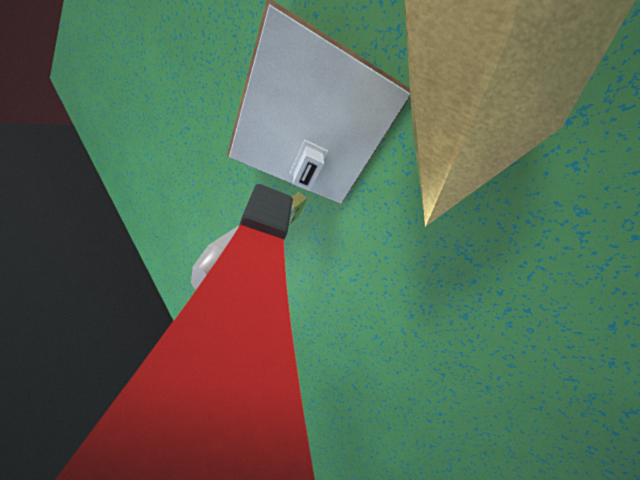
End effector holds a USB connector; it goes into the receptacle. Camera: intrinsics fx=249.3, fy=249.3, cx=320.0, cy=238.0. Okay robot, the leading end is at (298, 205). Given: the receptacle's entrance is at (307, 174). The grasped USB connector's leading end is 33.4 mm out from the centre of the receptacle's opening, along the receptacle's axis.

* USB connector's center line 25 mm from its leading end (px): (260, 233)
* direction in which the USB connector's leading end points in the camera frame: [0.44, -0.48, 0.76]
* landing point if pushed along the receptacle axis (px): (300, 170)

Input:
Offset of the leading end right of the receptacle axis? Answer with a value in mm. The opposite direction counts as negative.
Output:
-3.8

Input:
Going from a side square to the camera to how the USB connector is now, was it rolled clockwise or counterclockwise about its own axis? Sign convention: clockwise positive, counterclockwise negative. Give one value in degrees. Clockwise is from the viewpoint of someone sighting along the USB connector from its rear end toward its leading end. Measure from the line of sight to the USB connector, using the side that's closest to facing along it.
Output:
-22

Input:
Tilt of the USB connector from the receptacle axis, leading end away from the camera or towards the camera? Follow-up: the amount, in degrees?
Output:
6° away

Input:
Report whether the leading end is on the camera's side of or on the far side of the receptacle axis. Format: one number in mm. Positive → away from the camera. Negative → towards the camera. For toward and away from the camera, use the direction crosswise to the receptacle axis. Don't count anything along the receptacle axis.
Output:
-2.0

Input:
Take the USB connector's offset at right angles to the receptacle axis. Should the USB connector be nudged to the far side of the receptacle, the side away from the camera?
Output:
Yes

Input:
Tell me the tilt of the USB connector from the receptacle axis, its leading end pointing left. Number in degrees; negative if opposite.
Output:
-28

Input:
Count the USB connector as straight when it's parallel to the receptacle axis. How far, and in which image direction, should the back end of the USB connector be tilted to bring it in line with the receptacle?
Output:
28° to the right
